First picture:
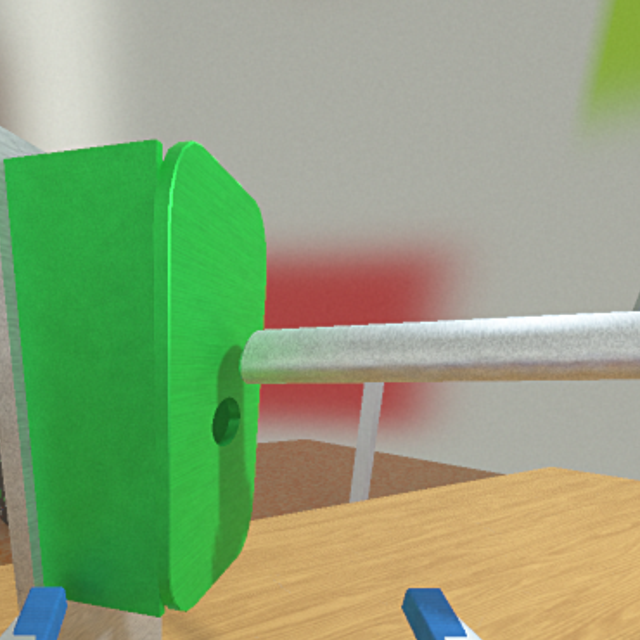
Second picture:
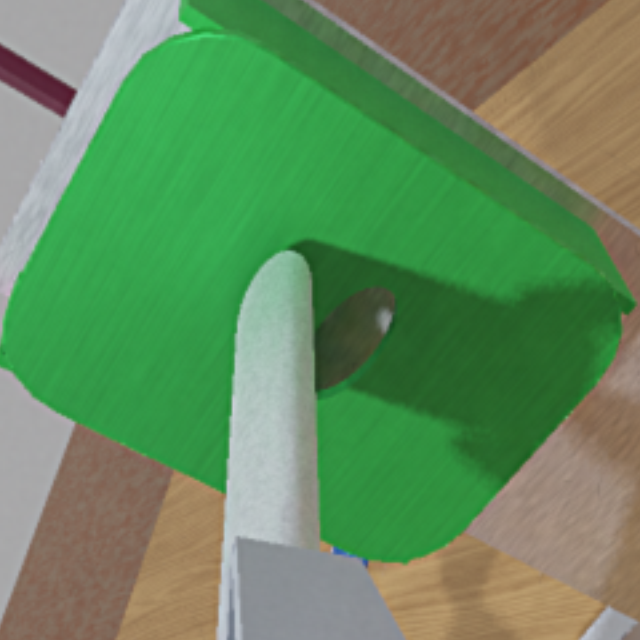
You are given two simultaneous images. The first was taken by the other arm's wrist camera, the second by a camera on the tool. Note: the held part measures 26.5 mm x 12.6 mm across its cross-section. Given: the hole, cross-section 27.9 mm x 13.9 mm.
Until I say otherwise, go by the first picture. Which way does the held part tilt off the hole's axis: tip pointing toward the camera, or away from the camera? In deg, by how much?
2 deg away

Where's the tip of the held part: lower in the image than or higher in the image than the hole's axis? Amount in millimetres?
18.1 mm higher

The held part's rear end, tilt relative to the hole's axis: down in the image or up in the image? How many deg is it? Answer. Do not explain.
2 deg up

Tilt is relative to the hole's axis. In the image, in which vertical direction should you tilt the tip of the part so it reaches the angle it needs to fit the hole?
Up

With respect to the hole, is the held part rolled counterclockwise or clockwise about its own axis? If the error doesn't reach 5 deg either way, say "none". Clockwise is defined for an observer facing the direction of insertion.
counterclockwise

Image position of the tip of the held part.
[252, 356]

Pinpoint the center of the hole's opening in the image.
[227, 421]

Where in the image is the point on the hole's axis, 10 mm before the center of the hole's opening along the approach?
[259, 423]

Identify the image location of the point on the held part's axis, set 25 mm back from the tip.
[343, 354]

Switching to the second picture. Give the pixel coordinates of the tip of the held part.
[273, 313]

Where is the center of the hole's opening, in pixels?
[346, 345]

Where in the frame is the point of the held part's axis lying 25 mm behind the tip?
[272, 384]

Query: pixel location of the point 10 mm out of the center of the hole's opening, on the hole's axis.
[351, 370]

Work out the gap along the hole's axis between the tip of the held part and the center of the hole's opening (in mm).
6.5

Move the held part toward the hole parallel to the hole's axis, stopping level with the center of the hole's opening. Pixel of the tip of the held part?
[272, 297]

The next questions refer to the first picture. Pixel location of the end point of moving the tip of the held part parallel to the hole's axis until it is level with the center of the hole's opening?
[230, 356]
